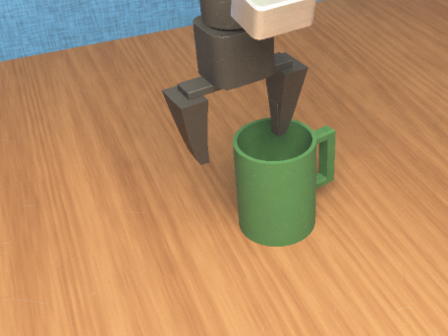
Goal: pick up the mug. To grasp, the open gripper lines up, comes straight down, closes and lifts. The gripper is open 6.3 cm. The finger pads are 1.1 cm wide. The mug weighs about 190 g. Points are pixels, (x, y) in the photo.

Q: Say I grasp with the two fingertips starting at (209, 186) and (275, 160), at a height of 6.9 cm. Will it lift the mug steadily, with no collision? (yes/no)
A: yes
